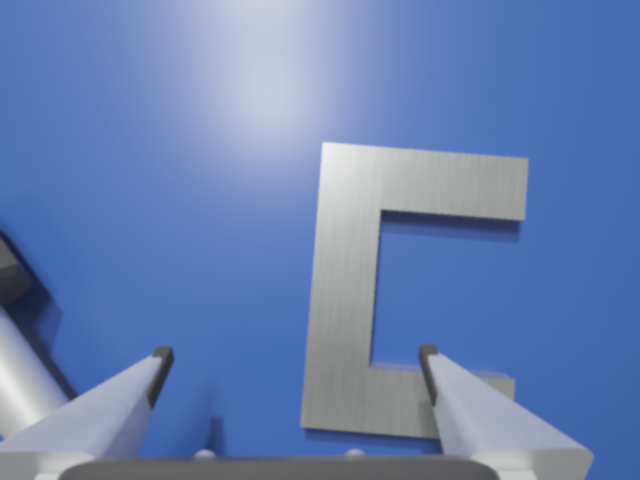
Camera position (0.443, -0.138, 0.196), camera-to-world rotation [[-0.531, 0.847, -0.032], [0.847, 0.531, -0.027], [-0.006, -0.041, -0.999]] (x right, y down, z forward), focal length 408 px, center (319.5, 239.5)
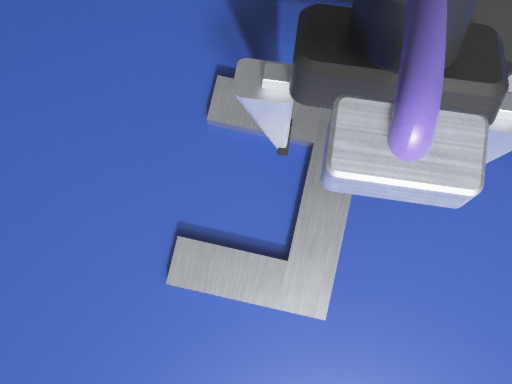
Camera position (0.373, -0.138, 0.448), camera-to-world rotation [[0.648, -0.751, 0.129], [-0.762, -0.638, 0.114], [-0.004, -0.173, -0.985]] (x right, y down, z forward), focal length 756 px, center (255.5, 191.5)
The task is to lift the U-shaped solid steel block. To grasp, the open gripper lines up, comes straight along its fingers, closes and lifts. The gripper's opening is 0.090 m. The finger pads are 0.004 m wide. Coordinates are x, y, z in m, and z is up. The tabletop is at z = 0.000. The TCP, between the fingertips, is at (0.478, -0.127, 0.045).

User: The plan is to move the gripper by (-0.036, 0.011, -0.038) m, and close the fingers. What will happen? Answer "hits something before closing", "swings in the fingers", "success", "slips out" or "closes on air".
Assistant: success

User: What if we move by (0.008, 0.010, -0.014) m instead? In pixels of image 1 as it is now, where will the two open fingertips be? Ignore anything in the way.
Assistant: (196, 374) and (421, 372)

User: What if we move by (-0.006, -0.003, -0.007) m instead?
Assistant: (183, 329) and (416, 328)

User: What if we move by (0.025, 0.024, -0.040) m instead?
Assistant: (220, 405) and (414, 404)

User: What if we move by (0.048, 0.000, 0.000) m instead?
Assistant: (102, 464) and (349, 463)

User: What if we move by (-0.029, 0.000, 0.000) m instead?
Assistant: (216, 285) and (459, 283)
